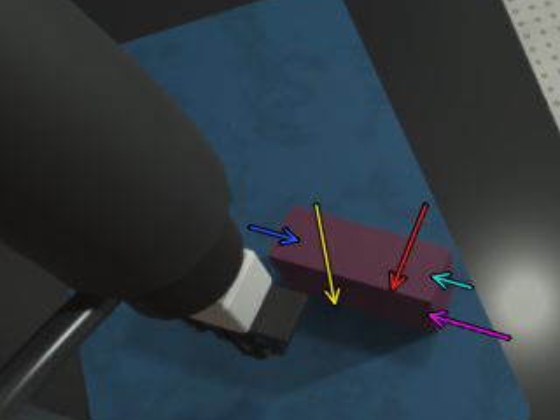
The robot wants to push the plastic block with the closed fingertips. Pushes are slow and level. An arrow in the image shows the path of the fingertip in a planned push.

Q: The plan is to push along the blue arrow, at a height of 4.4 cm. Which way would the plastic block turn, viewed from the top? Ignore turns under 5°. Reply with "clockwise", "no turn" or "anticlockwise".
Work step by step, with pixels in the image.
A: The push goes from (250, 227) to (296, 239).
In the image, it goes mostly right.
The center of mass is at (365, 269). Projected to the push's height, it's at (361, 257).
The push's line passes through the center of mass.
Pushing right, through the center of mass, slides it with almost no turn.
Answer: no turn
